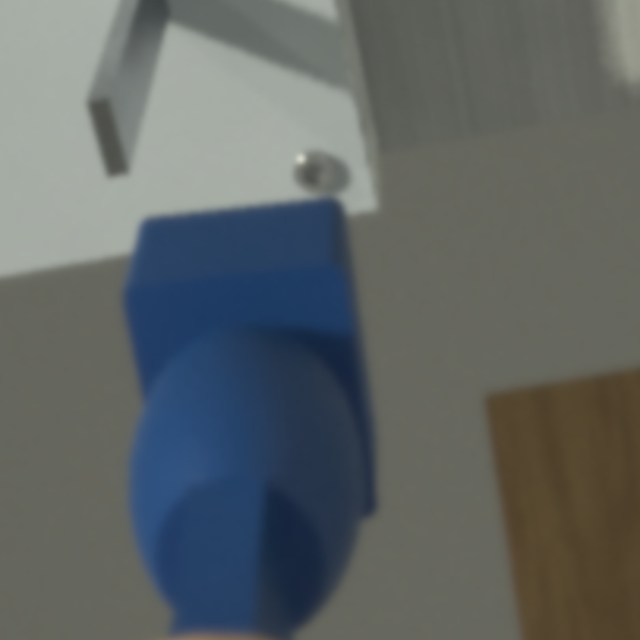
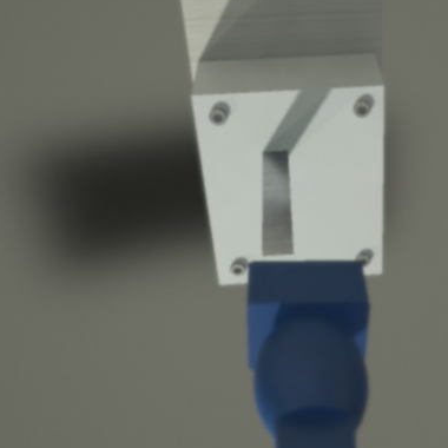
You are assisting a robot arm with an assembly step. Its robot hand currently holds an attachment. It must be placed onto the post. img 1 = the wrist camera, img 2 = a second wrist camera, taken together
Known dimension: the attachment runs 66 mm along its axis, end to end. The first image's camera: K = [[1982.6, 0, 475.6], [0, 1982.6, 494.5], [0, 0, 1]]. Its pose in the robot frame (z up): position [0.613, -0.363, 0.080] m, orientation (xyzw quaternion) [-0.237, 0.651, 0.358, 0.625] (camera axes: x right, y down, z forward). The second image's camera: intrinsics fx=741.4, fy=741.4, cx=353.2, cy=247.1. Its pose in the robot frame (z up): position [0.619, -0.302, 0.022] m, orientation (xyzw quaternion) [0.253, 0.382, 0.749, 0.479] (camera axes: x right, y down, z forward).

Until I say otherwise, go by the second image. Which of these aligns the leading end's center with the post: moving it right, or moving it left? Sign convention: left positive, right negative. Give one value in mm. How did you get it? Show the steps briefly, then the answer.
Leading end at (304, 292), post at (277, 251)
Gap along the axis ≈ 28.5 mm
Pushed straight on, it lands at (298, 199)
Its miss has a component of 22.8 px right
Scale that way ≈ 5.14 px/mm
Offset = 22.8 / 5.14 = 4.4 mm
So: 4.4
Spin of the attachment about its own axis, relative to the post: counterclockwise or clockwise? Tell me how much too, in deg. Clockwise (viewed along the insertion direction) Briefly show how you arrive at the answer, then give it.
Across its leading end, its midline runs from (248, 293) to (360, 291)
Matched to the post, that would run from (249, 296) to (360, 288)
So it's rolled about 4° clockwise
So: clockwise, 4°
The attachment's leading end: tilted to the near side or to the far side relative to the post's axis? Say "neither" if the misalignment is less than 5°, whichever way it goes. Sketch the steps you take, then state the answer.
Leading end at (304, 292)
30 mm back along its center line: (315, 440)
If it were straight, that would be at (315, 440)
The difference has a component of 0.0 px to the far side
At about 5.25 px/mm, that's 0.0 / 5.25 = 0.0 mm
Its back end leans asin(0.0 / 30) = 0° that way
So: neither
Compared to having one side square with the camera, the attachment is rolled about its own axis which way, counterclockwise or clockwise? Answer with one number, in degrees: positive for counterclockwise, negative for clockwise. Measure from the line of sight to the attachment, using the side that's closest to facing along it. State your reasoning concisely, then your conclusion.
Across its leading end, its midline runs from (248, 293) to (360, 291)
Square to the camera, that would run from (249, 296) to (360, 288)
So it's rolled about 4° clockwise
So: -4
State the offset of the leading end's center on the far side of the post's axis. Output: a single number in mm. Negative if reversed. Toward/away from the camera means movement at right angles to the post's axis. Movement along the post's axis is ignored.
-12.1
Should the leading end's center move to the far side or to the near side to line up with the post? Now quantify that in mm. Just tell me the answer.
far side, 12.1 mm
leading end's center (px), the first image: (260, 329)
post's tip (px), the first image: (107, 138)
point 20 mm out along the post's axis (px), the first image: (77, 243)
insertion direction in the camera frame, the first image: [-0.05, -0.51, 0.86]
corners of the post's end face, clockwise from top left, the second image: (261, 249), (293, 247), (293, 254), (262, 256)
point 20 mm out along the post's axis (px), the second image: (279, 317)
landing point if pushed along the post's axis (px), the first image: (274, 167)
